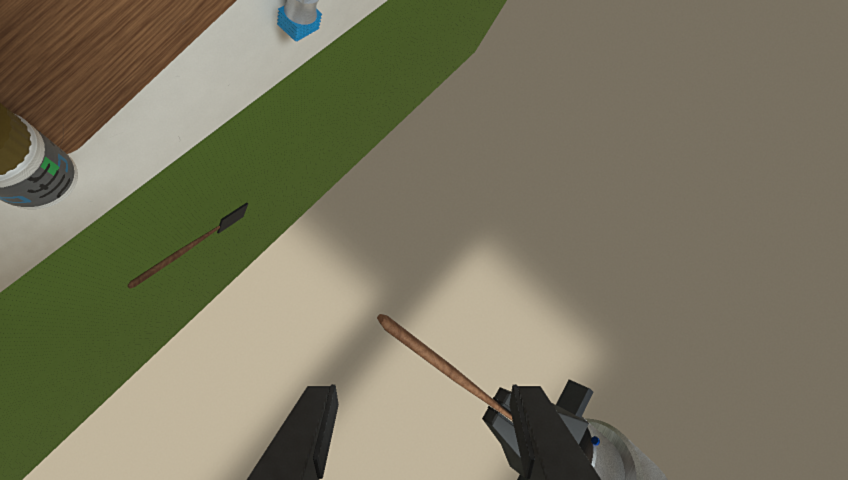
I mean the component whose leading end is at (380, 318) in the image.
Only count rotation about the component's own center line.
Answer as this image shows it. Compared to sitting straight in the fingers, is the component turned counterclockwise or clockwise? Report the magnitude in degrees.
15° clockwise
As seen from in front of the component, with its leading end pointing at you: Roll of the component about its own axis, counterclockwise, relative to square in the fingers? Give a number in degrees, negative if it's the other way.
-15
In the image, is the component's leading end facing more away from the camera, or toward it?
Toward
